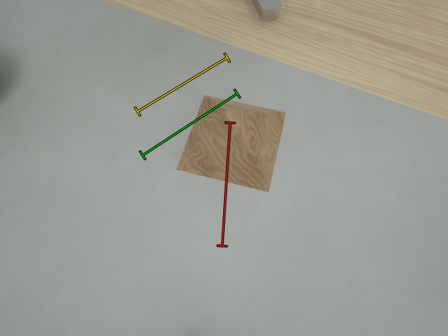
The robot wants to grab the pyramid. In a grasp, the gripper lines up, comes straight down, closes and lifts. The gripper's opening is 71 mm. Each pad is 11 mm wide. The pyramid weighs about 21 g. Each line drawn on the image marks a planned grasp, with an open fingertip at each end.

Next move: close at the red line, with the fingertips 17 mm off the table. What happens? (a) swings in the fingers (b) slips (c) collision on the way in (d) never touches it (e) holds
c
